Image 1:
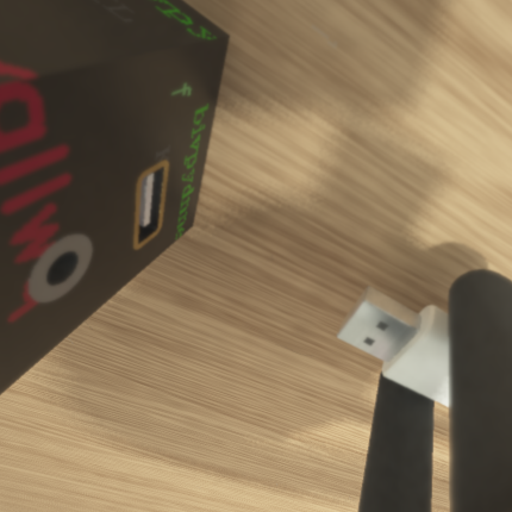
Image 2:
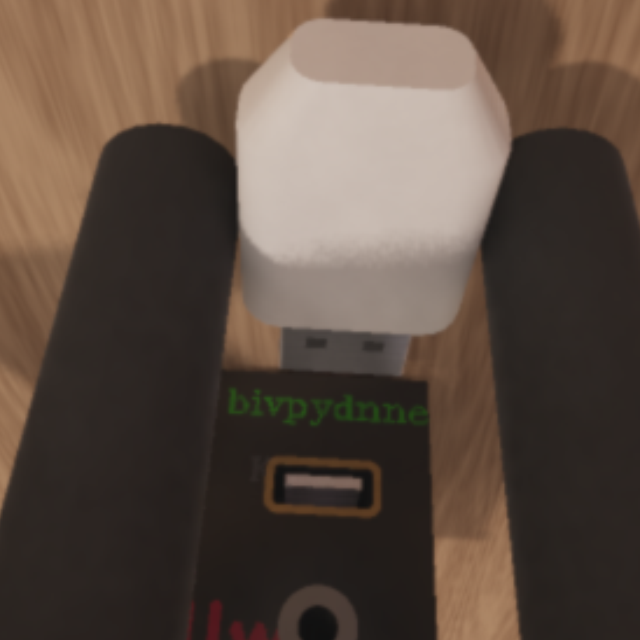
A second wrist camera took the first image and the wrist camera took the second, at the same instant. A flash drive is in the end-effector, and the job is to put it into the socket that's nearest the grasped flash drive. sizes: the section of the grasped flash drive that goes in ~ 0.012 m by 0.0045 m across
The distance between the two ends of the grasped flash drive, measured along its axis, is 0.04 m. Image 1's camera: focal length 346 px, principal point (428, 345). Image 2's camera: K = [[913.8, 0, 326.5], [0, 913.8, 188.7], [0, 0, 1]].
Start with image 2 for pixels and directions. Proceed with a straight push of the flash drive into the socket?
Yes. It's lined up and straight, so push it straight in.
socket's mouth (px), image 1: (150, 206)
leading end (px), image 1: (351, 311)
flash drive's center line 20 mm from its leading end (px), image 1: (436, 357)
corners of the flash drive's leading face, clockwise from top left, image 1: (368, 284), (363, 299), (335, 337), (341, 322)
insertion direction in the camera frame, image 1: [-0.82, -0.44, -0.37]
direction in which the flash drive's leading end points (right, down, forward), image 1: [-0.82, -0.45, -0.36]
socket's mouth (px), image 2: (323, 486)
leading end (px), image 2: (341, 352)
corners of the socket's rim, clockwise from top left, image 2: (274, 463), (373, 469), (373, 509), (271, 504)
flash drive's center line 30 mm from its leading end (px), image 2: (369, 153)
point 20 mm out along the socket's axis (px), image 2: (332, 418)
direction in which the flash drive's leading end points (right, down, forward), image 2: [-0.06, 0.62, 0.78]
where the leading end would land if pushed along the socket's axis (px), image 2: (323, 483)
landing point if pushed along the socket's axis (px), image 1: (151, 205)
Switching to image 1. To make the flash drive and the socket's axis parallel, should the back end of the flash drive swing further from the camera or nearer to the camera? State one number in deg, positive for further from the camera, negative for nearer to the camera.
0
